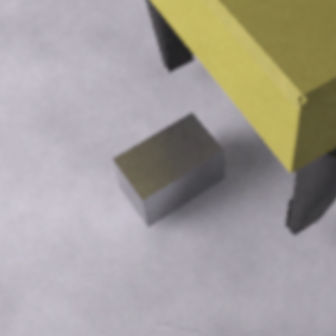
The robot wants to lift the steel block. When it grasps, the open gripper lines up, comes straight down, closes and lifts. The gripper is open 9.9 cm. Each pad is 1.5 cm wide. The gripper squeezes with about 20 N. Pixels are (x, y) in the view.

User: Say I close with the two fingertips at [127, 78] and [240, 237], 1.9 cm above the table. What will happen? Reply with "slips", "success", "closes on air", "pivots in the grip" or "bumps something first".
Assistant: success
